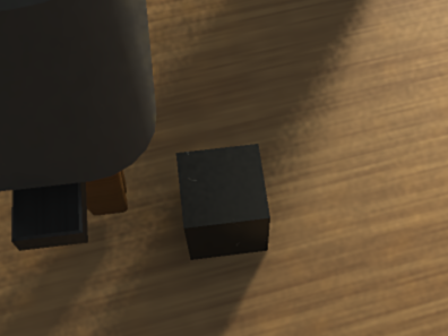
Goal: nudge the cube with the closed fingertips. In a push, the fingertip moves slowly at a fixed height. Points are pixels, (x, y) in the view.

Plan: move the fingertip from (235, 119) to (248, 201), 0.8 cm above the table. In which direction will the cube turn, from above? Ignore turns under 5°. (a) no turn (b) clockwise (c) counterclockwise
b
